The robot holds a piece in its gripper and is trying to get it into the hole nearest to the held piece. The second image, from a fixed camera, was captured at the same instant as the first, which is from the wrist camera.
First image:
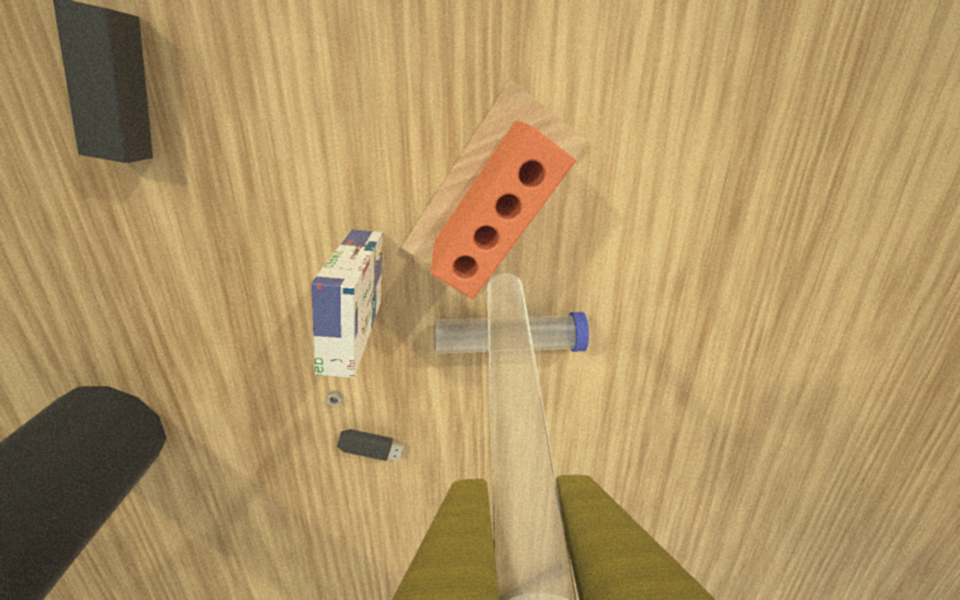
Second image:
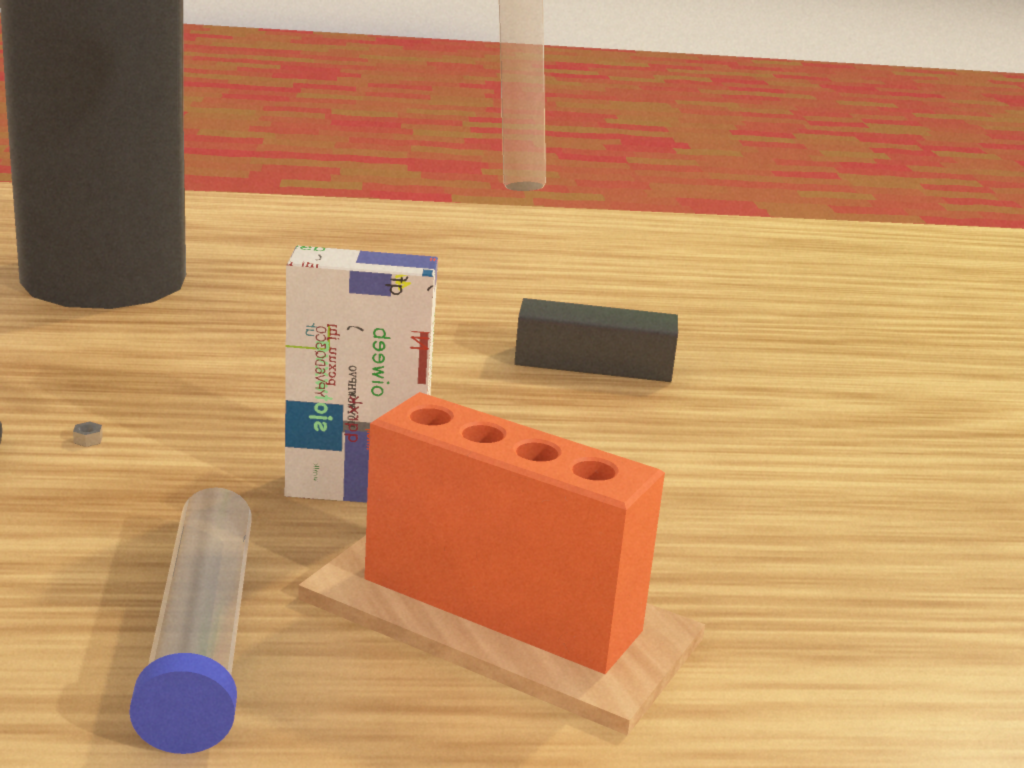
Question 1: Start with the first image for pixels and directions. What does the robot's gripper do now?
Swing the piece's back end 5° right and 4° towards the camera, pivoting on its tip. Move the piece 2 mm left and 6 mm away from the camera. Then guide it straight in.
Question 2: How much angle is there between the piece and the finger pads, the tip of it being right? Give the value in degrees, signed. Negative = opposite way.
3
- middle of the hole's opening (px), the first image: (486, 238)
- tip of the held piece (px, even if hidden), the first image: (504, 287)
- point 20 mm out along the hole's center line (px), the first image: (489, 251)
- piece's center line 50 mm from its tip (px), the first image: (515, 391)
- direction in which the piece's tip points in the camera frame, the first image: [0.00, -0.50, 0.87]
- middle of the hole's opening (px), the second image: (483, 432)
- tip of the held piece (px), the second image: (524, 186)
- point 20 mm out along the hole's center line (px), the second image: (487, 370)
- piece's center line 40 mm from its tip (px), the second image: (521, 36)
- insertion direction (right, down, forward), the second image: [-0.08, 0.90, 0.42]
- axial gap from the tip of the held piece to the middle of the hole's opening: 76 mm
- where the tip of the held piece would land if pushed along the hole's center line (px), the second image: (504, 433)
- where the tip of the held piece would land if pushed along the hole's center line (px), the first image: (487, 225)
